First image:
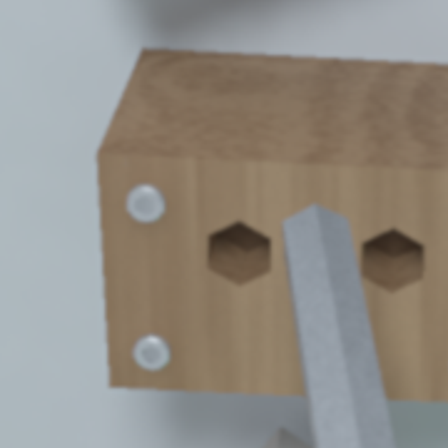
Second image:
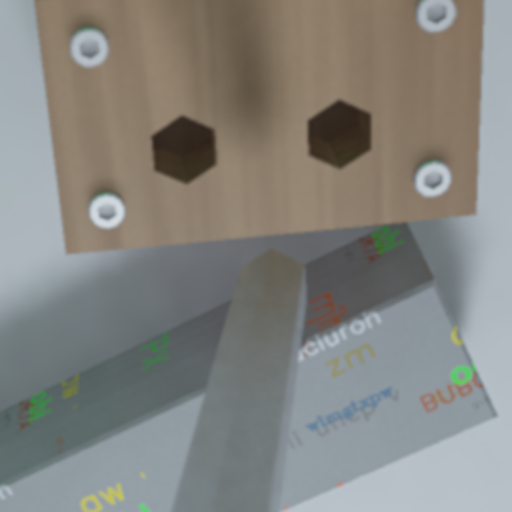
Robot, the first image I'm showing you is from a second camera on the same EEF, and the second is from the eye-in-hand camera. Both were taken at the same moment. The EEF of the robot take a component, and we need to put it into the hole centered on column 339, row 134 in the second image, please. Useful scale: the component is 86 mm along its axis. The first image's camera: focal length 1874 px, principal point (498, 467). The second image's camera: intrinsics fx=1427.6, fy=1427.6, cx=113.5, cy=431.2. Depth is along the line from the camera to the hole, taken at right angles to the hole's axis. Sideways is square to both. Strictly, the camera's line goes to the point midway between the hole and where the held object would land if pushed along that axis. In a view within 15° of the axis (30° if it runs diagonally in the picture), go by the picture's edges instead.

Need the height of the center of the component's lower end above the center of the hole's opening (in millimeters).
15.6
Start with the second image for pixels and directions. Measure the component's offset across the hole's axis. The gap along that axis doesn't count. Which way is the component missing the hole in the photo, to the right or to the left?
It's missing it to the left.
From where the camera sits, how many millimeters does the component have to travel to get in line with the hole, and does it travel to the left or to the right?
12.1 mm, to the right
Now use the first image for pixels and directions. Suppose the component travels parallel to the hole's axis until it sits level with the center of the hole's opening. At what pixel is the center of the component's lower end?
(323, 176)
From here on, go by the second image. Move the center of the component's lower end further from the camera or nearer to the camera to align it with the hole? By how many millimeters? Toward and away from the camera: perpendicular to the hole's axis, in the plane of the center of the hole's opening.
7.1 mm nearer
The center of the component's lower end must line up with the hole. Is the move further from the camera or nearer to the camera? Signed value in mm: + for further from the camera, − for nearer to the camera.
-7.1
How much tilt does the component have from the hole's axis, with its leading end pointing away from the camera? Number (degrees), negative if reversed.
11
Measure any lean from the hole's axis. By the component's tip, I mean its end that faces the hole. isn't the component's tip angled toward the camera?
no
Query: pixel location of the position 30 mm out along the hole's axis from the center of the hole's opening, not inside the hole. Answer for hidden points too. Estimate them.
(387, 241)
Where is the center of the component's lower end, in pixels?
(273, 282)
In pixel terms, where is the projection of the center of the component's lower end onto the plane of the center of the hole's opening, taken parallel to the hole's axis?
(259, 225)
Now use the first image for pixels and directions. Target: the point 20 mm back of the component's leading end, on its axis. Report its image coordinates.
(335, 345)
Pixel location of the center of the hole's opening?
(239, 253)
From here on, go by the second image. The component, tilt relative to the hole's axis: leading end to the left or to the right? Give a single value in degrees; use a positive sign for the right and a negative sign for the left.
7
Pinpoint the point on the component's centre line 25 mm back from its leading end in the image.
(257, 361)
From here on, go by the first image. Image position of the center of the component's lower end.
(315, 233)
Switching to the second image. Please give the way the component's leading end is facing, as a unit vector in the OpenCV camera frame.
[0.16, -0.39, 0.91]
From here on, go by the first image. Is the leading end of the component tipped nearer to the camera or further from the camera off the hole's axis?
nearer
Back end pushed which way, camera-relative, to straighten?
Toward the camera.
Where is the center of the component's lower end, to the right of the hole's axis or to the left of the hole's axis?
right
